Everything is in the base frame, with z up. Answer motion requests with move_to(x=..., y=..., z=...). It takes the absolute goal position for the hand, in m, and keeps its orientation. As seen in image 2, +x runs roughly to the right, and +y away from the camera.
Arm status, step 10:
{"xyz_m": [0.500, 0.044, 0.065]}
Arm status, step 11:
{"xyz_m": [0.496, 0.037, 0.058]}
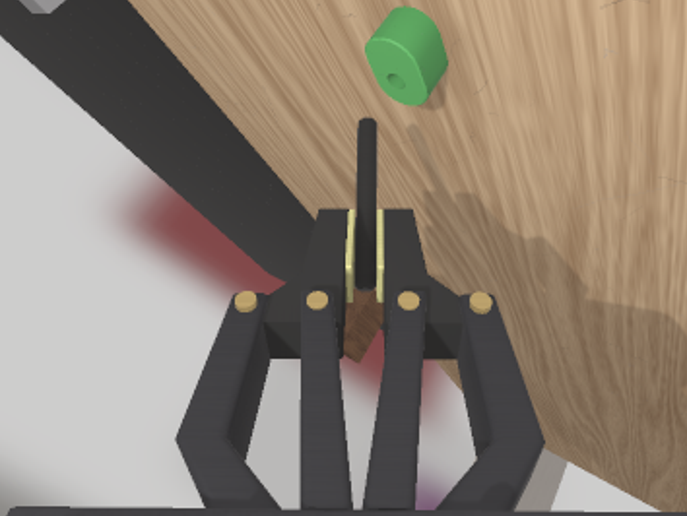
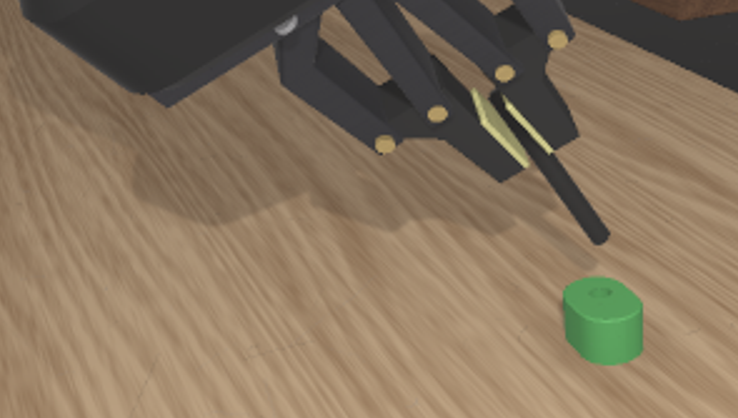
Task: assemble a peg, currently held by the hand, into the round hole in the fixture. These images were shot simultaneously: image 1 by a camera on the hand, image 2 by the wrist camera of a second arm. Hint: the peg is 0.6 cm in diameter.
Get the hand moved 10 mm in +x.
move_to(x=0.506, y=0.037, z=0.058)

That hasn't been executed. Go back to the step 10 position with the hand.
move_to(x=0.500, y=0.044, z=0.065)
